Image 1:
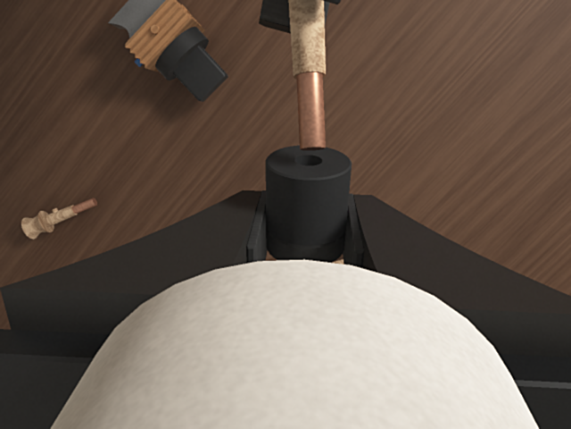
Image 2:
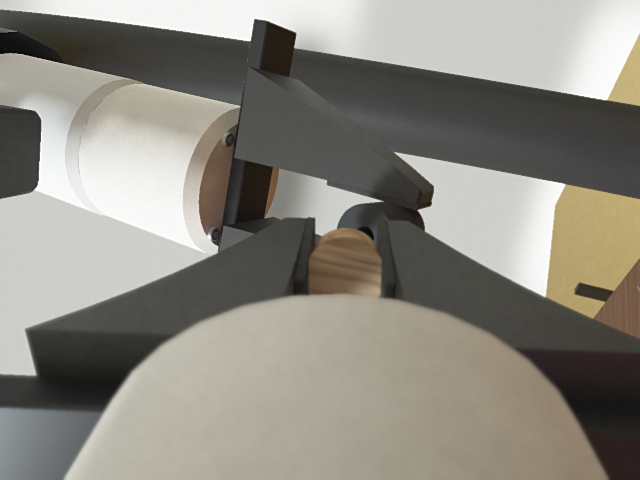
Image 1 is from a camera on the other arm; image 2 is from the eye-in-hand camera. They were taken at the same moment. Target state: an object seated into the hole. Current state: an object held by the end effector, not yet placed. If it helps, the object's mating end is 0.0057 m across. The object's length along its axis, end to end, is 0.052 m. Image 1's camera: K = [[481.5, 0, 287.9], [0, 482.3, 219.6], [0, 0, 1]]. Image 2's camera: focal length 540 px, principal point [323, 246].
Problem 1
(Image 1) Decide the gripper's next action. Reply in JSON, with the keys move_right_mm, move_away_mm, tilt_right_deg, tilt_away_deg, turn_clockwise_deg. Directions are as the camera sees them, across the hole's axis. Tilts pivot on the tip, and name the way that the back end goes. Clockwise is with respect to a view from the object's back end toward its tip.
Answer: {"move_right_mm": -0.8, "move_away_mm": 3.7, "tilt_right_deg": 5, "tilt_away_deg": -29, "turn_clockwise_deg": 0}
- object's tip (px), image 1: [312, 148]
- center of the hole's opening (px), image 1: [308, 160]
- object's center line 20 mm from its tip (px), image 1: [308, 58]
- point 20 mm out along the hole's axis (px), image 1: [312, 72]
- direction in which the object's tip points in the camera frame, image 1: [0.04, 1.00, 0.01]
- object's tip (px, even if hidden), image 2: [346, 237]
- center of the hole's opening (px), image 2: [364, 237]
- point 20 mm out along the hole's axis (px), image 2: [328, 244]
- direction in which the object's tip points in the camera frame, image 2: [0.05, -0.17, 0.98]
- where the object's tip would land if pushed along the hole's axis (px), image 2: [353, 236]
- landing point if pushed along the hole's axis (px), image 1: [311, 166]
